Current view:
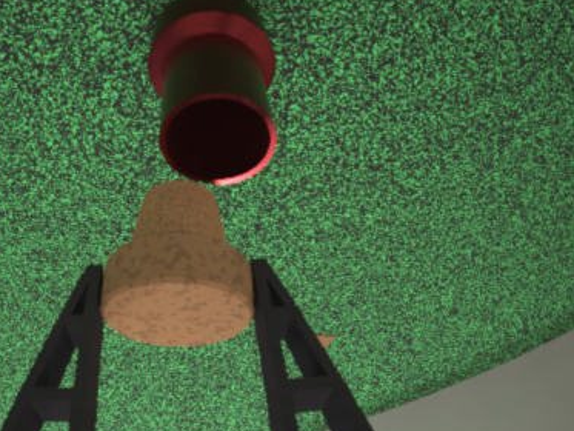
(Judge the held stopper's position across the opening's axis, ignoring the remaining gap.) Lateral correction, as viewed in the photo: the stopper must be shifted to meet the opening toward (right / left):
Right
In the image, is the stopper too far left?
Yes
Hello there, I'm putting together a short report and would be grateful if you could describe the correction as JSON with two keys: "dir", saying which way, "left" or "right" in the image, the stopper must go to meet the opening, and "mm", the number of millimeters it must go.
{"dir": "right", "mm": 12.0}
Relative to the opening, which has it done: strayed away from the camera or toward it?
away
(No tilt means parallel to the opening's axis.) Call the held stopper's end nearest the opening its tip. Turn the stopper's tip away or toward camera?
away
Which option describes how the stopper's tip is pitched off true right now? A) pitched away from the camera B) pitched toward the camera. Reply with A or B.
B
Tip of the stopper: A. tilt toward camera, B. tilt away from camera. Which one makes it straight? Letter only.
B
